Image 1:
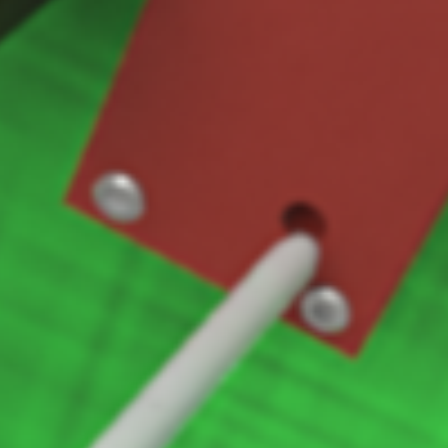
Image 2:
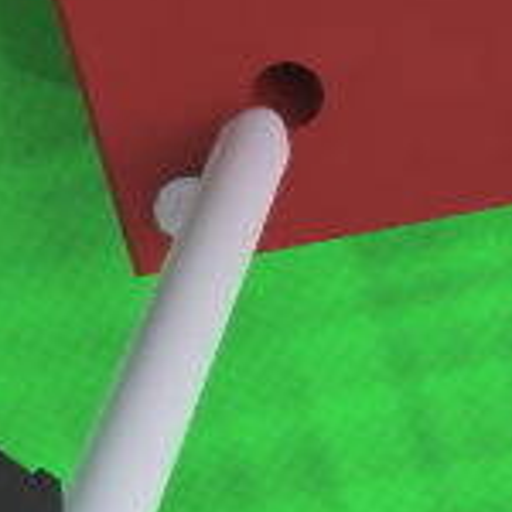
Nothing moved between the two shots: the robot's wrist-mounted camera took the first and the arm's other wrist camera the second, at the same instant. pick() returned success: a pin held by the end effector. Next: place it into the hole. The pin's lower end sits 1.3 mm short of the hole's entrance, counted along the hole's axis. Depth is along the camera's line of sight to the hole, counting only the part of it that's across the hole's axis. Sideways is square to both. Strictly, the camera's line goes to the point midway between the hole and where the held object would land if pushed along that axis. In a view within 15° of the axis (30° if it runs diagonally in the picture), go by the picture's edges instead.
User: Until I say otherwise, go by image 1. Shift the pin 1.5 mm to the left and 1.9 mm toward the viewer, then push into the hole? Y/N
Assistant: No. Swing the pin's back end 5° to the right and 8° toward the viewer, pivoting on its leading end. Then make that move, and slide it straight in.
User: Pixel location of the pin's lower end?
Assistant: (304, 249)
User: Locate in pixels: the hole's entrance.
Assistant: (303, 222)
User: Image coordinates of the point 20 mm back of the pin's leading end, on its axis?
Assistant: (210, 356)
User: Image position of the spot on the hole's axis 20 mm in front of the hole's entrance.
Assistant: (237, 321)
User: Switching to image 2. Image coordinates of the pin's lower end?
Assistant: (260, 130)
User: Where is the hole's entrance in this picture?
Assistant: (286, 96)
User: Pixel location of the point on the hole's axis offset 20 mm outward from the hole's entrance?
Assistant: (280, 256)
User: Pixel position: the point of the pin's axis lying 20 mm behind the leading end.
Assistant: (204, 269)
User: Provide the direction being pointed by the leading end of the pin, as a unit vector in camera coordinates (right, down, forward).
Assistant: [0.23, -0.59, 0.78]
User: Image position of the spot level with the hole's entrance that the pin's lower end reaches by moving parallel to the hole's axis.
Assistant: (260, 120)
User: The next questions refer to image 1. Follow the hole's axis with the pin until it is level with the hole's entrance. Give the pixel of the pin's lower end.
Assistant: (308, 243)
